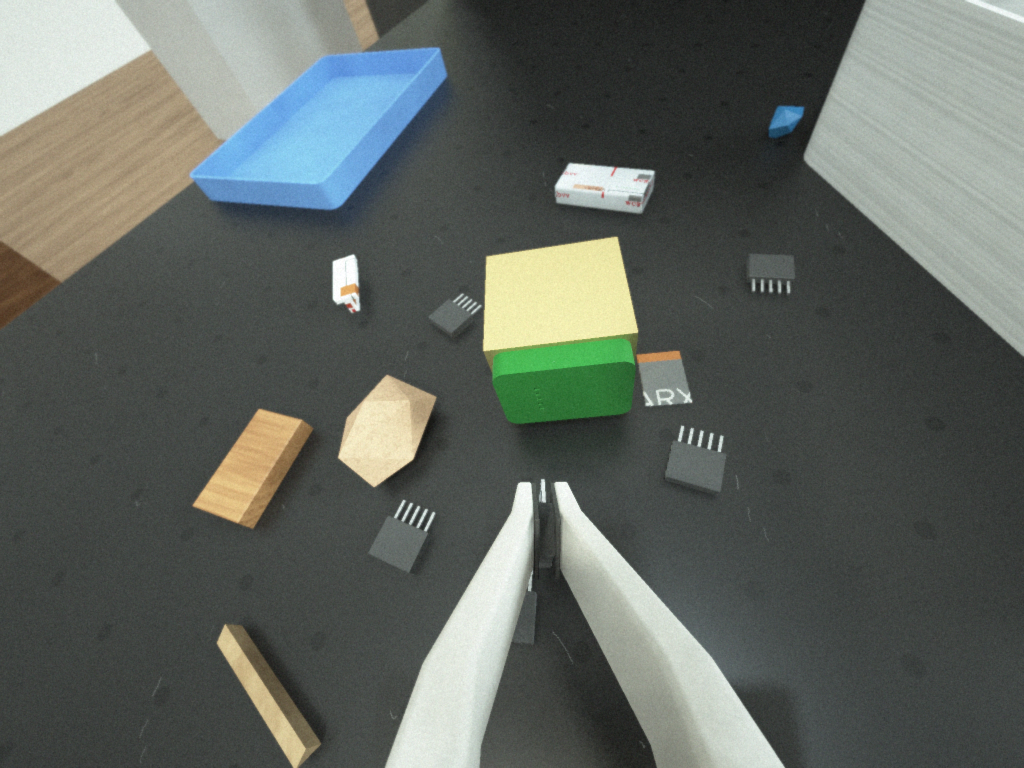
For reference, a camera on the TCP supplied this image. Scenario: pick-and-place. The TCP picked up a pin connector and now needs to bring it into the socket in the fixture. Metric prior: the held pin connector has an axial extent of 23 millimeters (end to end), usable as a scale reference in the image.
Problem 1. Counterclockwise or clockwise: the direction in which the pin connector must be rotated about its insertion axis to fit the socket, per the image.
counterclockwise
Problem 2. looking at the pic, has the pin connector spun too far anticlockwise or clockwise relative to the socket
clockwise
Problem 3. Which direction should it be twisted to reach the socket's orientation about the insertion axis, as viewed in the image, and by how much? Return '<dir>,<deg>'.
counterclockwise,10
